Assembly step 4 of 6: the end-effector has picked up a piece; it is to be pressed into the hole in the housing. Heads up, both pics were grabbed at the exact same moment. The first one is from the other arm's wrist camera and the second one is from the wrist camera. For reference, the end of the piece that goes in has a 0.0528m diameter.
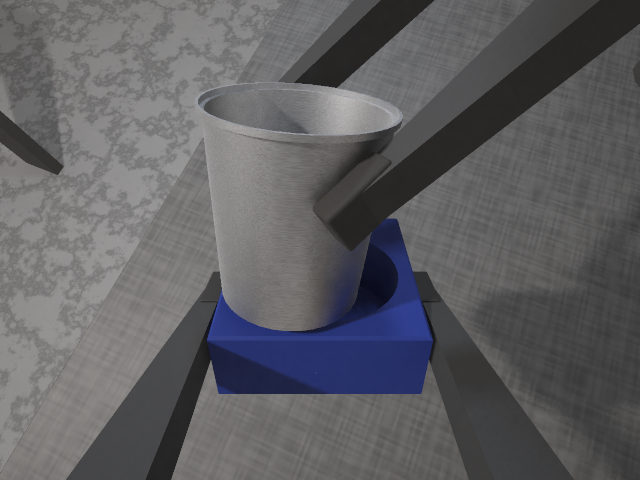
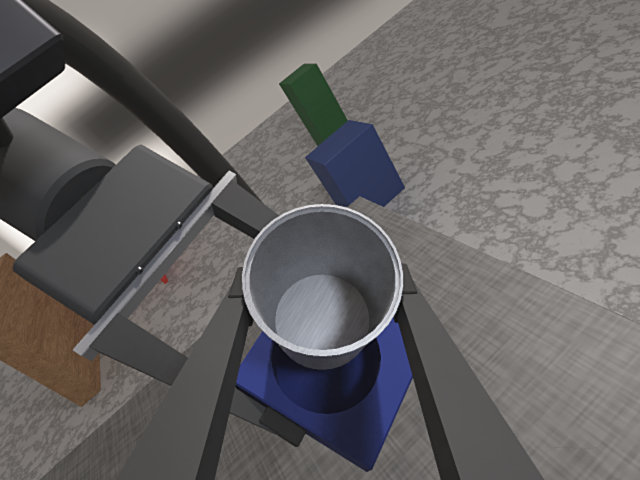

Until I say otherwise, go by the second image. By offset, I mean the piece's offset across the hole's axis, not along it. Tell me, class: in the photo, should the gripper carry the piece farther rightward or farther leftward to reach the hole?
It should carry it farther rightward.
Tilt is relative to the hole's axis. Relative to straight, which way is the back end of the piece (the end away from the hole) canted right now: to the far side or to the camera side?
Camera side
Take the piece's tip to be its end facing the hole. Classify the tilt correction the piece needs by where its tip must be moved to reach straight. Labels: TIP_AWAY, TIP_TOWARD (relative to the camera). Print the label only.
TIP_TOWARD
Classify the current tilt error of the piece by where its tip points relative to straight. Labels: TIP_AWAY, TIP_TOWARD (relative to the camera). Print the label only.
TIP_AWAY
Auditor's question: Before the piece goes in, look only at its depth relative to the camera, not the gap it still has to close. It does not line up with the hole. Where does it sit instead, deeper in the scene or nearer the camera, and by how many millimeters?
Deeper in the scene, 18.9 mm
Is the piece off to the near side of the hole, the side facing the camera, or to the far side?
far
